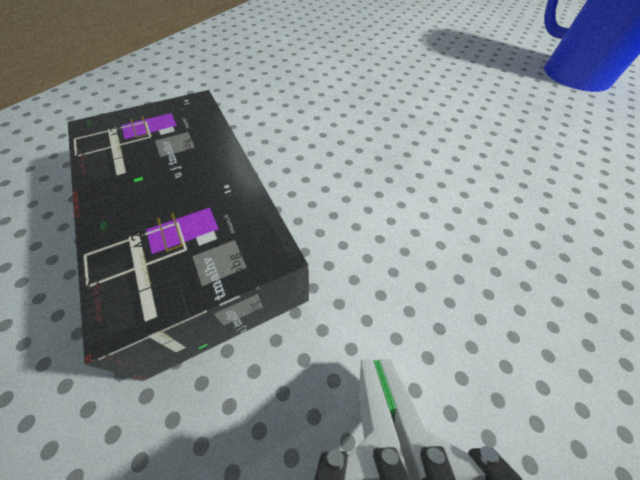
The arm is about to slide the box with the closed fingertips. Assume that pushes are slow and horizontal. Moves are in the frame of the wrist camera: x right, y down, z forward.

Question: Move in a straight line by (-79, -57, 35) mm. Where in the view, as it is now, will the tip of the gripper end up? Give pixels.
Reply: (222, 247)

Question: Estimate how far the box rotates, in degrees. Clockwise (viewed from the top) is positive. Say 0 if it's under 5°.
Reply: 0

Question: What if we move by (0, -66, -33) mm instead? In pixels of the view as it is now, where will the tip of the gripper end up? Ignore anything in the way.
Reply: (394, 224)

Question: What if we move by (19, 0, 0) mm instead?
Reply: (419, 379)

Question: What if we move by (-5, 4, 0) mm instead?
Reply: (363, 389)
